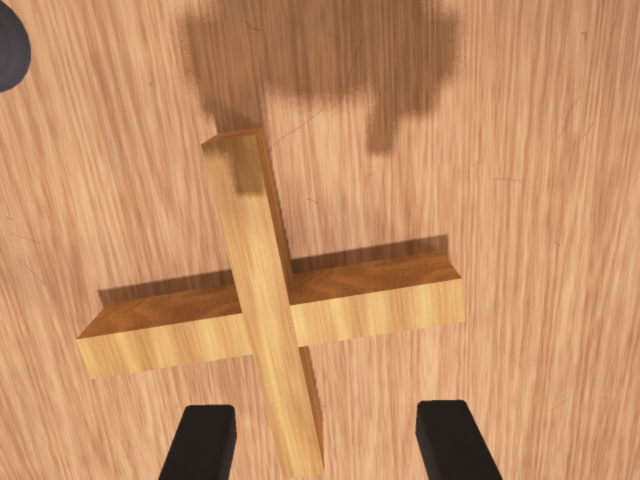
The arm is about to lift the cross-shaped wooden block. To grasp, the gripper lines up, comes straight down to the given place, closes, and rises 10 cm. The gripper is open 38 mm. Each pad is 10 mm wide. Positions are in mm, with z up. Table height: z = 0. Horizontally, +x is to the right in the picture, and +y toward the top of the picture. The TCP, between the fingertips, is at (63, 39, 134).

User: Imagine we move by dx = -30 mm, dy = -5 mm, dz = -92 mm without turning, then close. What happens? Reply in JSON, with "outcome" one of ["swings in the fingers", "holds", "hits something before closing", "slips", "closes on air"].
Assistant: {"outcome": "closes on air"}
